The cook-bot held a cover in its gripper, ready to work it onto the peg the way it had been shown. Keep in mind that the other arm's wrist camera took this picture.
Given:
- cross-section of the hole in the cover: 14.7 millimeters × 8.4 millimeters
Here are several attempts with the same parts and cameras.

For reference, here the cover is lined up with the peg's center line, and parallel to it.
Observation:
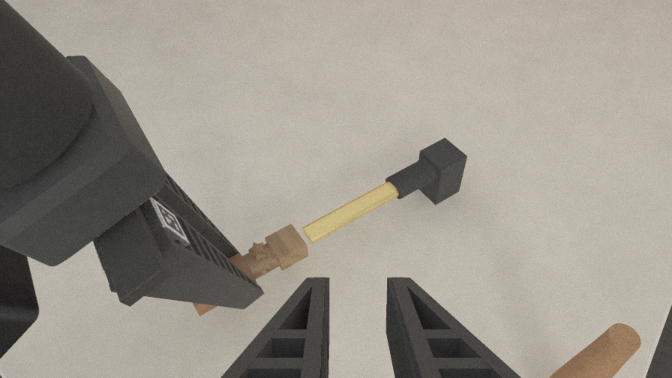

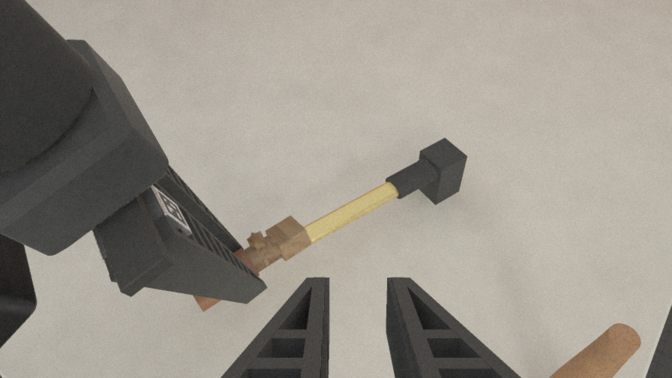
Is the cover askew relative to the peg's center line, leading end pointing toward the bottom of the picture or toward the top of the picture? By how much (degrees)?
Up, 4 degrees
